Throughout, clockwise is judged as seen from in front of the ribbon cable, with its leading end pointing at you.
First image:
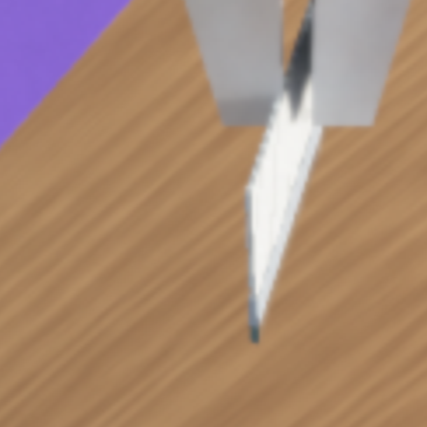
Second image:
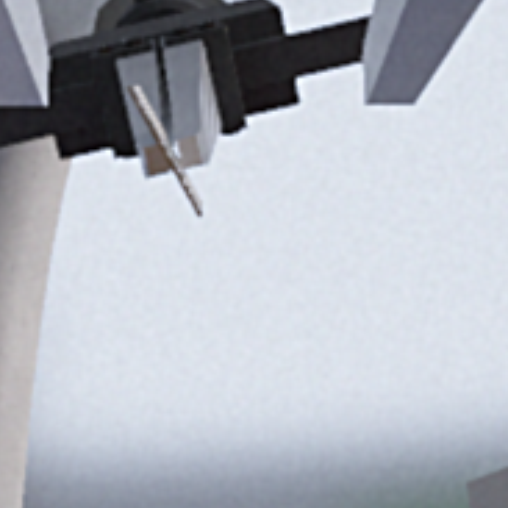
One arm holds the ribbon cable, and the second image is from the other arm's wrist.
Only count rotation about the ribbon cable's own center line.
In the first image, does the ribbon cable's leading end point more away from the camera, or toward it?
Away
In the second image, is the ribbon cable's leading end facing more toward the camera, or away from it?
Toward
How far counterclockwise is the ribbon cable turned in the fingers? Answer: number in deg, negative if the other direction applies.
16
